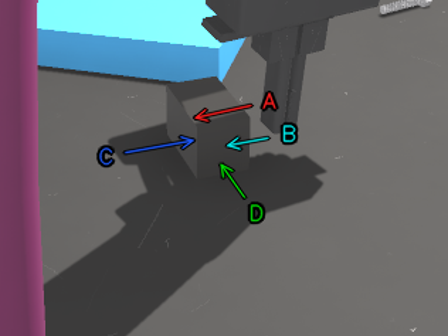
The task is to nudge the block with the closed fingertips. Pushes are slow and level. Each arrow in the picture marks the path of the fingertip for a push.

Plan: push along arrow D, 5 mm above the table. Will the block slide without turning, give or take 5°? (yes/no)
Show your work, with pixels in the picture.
The push goes from (244, 197) to (221, 164).
In the picture, it goes mostly up.
The center of mass is at (206, 126). Projected to the push's height, it's at (206, 145).
The push's line passes through the center of mass.
Pushing up, through the center of mass, slides it with almost no turn.
Answer: yes
